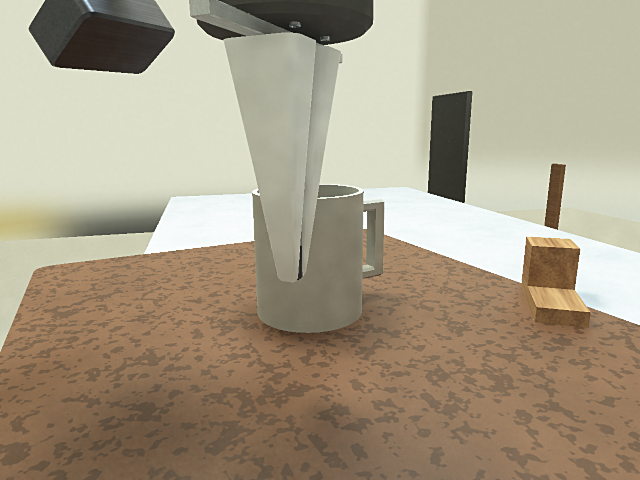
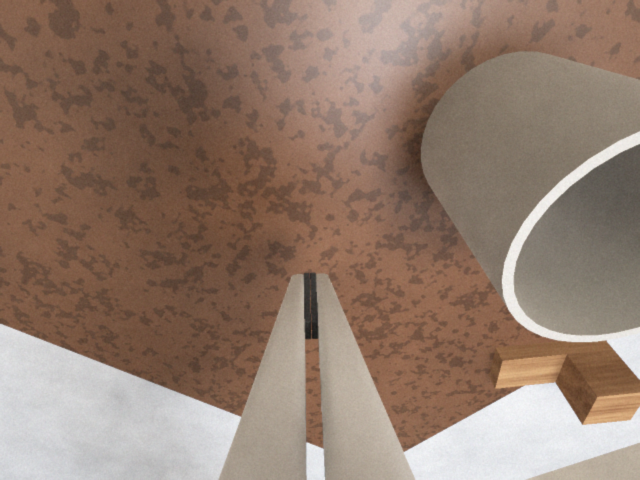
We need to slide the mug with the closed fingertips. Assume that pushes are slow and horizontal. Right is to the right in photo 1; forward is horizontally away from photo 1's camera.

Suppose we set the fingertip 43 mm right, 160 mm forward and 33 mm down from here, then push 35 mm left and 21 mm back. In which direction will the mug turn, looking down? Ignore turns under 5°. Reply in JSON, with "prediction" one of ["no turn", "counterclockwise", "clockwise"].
{"prediction": "counterclockwise"}
